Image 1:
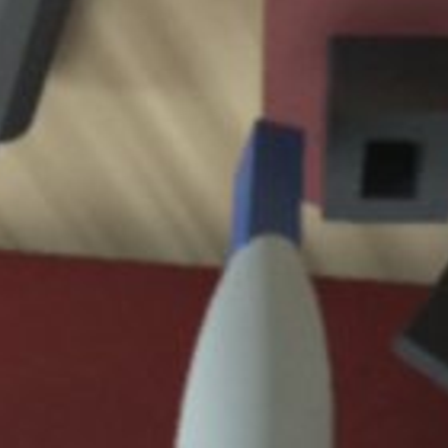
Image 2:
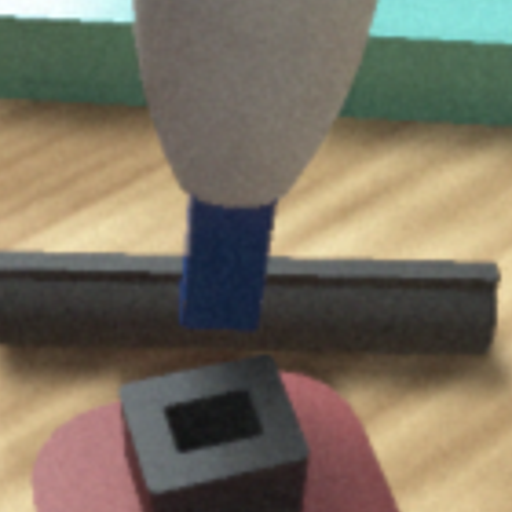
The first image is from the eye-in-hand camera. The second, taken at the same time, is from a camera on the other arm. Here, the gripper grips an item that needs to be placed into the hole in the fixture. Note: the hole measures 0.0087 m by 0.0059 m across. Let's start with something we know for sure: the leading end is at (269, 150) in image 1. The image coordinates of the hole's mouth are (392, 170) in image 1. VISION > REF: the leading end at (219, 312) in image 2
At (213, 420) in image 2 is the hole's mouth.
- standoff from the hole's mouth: 0.13 cm
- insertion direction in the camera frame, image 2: [-0.03, 0.53, 0.85]
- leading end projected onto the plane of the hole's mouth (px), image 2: (219, 321)
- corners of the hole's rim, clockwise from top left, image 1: (364, 139), (427, 140), (418, 200), (358, 199)
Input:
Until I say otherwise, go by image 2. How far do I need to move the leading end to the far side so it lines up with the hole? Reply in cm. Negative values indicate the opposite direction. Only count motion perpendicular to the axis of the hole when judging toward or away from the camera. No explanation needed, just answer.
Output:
-1.25
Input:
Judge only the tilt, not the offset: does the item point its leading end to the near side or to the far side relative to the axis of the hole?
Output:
near side
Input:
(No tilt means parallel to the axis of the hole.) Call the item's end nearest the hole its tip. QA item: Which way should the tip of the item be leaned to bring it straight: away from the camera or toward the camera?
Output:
The tip should be leaned 3° away from the camera.
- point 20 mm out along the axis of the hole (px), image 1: (400, 338)
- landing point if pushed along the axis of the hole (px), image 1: (269, 140)
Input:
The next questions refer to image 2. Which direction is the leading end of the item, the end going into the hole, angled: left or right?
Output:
left
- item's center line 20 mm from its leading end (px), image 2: (237, 147)
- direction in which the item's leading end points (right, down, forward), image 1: [0.05, -0.75, 0.65]
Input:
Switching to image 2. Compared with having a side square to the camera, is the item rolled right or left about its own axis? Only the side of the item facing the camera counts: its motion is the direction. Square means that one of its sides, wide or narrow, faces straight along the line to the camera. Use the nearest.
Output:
right
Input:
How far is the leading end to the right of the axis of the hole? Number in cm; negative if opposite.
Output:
0.05
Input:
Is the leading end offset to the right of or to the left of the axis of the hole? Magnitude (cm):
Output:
0.05 cm right
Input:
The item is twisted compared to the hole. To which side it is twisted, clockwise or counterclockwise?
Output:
Clockwise
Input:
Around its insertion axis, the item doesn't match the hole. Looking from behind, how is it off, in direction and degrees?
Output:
Clockwise by 14°
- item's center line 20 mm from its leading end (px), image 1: (260, 307)
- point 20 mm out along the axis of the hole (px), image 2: (213, 273)
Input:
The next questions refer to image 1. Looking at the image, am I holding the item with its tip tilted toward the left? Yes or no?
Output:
No
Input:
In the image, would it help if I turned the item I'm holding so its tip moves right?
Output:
No
